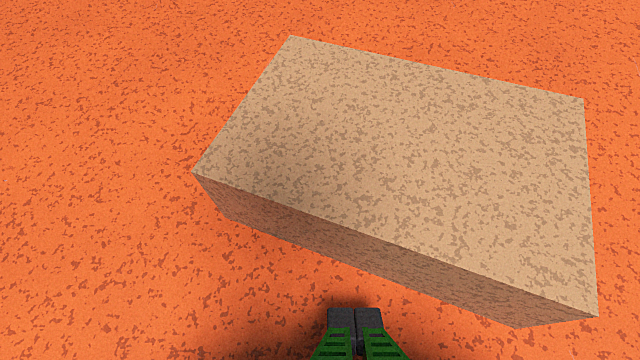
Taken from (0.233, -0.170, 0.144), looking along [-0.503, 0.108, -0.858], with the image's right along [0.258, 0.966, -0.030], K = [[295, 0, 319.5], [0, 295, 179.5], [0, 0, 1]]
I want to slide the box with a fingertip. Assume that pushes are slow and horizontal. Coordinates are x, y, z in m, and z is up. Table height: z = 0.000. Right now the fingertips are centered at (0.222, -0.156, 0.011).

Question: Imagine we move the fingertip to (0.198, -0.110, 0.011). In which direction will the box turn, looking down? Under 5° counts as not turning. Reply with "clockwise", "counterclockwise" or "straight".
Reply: counterclockwise
